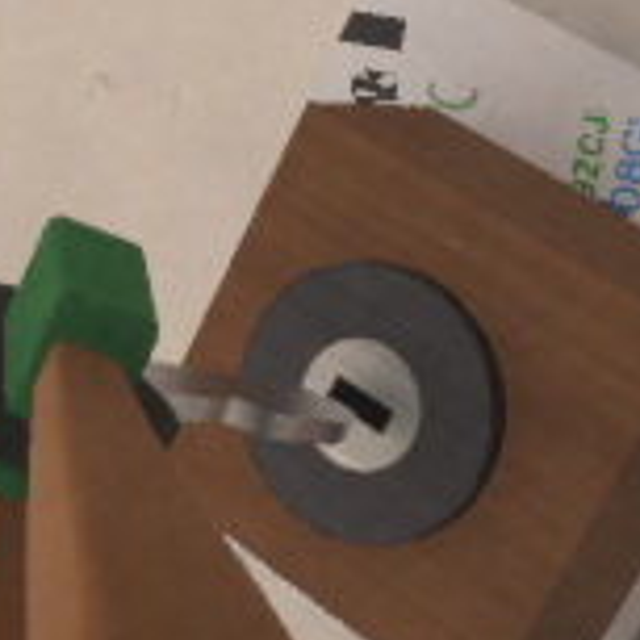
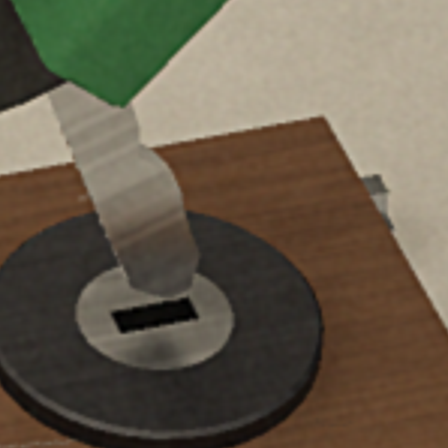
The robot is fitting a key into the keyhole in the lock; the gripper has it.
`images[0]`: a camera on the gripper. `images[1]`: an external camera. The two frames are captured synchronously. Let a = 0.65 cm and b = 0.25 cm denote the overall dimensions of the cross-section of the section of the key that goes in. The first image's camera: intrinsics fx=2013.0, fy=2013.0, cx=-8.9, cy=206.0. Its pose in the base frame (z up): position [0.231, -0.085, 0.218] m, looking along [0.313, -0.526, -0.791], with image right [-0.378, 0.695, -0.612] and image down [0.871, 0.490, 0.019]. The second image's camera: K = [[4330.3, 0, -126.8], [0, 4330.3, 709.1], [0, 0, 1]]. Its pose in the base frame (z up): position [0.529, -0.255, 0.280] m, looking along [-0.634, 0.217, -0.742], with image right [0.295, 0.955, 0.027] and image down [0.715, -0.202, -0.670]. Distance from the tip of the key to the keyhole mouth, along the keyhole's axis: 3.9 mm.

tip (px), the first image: (344, 422)
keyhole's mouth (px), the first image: (359, 404)
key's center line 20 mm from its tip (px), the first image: (182, 395)
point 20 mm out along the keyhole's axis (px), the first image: (252, 426)
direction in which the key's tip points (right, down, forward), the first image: [0.81, 0.18, 0.56]
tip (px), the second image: (173, 284)
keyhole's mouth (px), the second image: (154, 315)
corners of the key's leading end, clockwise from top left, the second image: (157, 279), (179, 268), (190, 288), (168, 299)
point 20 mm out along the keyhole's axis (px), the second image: (174, 123)
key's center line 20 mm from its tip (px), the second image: (101, 114)
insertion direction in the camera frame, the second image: [-0.03, 0.67, 0.74]
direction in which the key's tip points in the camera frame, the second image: [0.33, 0.57, 0.76]
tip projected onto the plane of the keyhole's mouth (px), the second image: (170, 320)
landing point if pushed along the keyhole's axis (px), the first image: (364, 418)
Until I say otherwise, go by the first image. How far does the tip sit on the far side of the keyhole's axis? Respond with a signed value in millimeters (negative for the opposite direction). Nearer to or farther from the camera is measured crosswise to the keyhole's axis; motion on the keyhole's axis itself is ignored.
-0.1
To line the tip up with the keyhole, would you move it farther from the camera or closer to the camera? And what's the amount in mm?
farther, 0.1 mm
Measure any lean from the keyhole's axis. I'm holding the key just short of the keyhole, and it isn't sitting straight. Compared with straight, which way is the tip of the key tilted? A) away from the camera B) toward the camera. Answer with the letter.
B
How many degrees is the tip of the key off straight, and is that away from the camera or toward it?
15°, toward the camera
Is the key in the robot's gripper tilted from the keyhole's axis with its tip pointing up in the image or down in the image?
down
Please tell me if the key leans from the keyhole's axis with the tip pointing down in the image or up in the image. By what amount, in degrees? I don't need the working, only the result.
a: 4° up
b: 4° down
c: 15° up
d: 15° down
d
